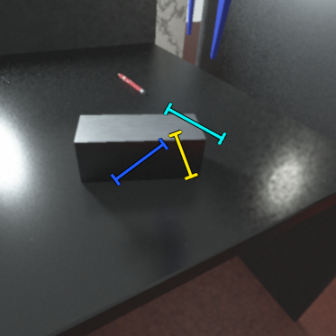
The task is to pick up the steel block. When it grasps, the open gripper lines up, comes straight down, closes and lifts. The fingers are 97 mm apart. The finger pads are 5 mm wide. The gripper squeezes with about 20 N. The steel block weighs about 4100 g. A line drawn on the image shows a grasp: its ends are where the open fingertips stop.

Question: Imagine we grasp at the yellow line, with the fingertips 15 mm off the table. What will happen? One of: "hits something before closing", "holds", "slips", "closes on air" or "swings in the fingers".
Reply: swings in the fingers
